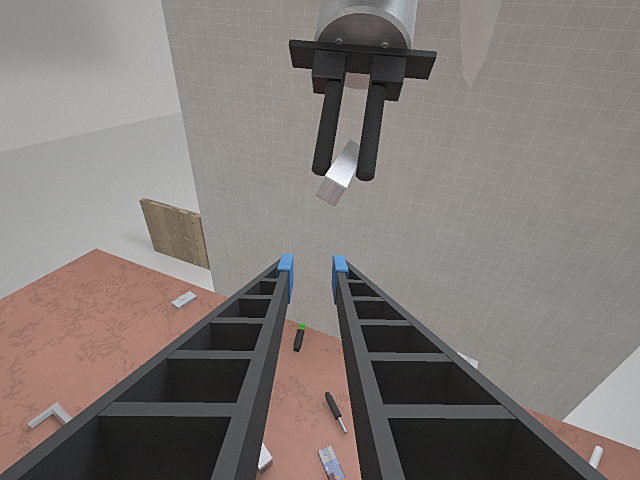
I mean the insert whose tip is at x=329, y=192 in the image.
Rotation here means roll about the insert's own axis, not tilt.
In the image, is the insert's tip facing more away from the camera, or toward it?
Toward
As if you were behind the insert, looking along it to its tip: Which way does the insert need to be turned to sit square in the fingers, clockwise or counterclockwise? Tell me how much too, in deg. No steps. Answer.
Clockwise, 22 deg
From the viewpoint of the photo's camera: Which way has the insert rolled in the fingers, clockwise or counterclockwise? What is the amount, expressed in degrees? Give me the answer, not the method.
Clockwise, 22 deg
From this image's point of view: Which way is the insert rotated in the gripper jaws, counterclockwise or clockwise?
Clockwise
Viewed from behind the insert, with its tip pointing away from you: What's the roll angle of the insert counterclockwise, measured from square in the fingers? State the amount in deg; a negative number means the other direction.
22
